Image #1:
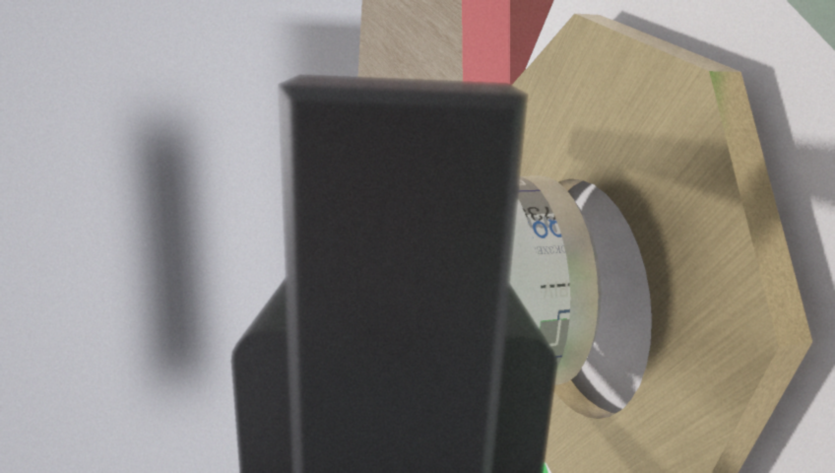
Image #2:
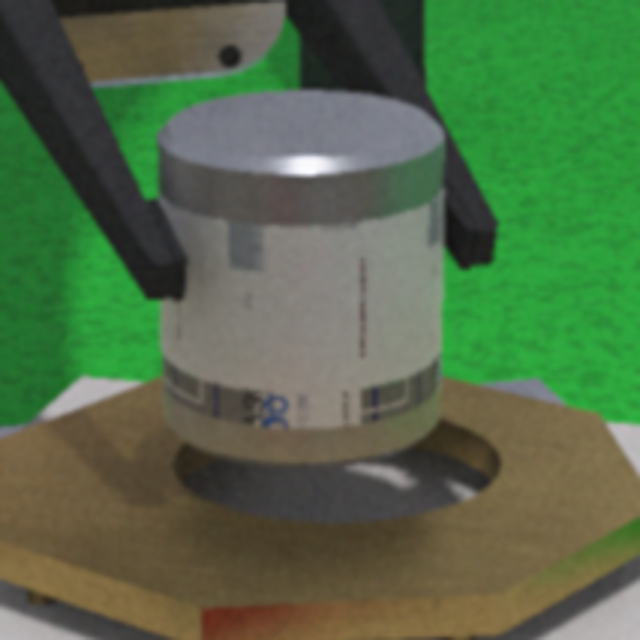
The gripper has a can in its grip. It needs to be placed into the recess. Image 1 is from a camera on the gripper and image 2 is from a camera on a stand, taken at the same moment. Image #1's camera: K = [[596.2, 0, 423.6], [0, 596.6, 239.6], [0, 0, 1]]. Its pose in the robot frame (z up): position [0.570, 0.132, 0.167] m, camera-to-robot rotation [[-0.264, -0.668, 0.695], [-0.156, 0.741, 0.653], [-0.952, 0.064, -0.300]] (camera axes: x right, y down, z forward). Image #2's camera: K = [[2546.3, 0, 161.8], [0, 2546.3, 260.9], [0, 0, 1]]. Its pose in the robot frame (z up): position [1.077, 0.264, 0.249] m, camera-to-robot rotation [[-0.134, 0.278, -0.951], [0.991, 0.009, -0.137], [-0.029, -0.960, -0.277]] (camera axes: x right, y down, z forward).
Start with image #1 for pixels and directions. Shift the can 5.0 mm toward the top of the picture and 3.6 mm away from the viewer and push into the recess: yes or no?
No. That move goes the wrong way. Shift the can 5.0 mm toward the bottom of the picture and 3.6 mm away from the viewer. Then guide it straight in.
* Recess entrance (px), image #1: (572, 297)
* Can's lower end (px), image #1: (548, 278)
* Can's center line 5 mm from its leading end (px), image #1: (529, 280)
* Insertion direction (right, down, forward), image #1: [0.95, -0.06, 0.30]
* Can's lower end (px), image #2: (301, 420)
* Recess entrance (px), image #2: (336, 460)
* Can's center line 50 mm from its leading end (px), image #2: (300, 146)
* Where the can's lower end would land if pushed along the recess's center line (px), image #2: (302, 462)
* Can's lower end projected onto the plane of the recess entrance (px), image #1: (578, 276)
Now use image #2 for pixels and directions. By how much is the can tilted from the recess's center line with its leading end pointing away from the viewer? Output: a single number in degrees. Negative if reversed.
2
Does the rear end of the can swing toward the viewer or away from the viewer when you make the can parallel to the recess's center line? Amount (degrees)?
Away, 2°
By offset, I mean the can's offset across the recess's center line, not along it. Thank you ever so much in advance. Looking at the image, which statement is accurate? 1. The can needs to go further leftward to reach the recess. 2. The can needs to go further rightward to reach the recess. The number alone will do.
2
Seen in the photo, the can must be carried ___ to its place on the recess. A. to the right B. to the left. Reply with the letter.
A
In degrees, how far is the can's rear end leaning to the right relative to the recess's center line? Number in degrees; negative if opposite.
1
